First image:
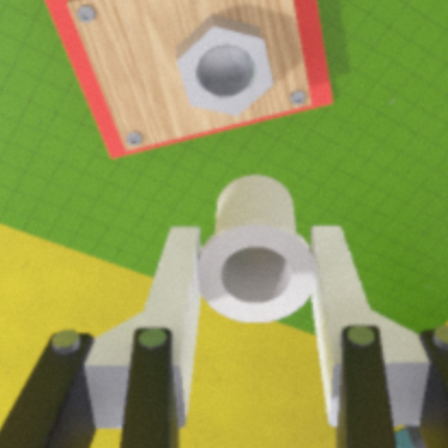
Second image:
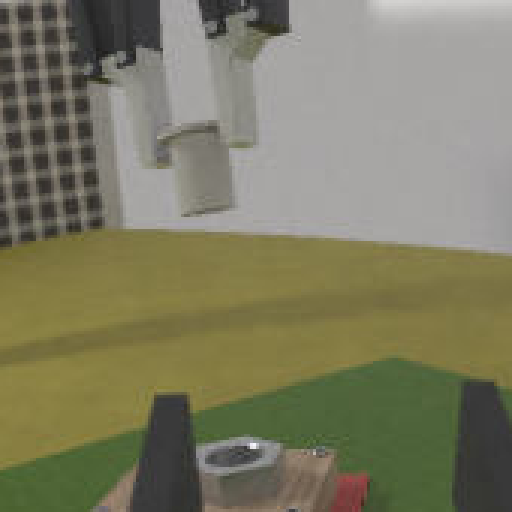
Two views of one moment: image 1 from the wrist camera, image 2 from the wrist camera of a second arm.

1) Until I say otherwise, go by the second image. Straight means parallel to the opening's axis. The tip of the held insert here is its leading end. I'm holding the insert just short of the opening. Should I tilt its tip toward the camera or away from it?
Away from the camera.
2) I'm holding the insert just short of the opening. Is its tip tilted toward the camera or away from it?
Toward the camera.
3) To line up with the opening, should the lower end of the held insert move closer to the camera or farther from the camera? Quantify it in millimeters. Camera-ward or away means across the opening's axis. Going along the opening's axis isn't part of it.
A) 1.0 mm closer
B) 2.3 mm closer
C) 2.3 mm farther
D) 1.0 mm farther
B
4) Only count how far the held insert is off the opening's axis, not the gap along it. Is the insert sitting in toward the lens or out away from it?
out
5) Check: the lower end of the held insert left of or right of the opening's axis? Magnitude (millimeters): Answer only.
1.2 mm right
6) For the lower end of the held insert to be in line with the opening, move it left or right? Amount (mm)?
1.2 mm left
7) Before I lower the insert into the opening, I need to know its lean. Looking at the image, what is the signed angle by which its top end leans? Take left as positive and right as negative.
3°
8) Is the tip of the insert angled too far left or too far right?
Too far right
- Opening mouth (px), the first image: (226, 73)
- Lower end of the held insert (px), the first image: (255, 208)
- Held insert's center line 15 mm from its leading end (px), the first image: (255, 240)
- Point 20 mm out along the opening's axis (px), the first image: (231, 97)
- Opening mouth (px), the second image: (233, 454)
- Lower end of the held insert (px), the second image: (208, 211)
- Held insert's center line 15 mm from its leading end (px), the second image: (202, 169)
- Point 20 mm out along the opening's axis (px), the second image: (227, 403)
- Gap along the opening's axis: 89.3 mm
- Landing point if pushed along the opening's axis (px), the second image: (236, 451)
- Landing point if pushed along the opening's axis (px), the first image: (225, 67)
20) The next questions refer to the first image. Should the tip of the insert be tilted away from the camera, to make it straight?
No
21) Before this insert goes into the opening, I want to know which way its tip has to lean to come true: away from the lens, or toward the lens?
Toward the lens
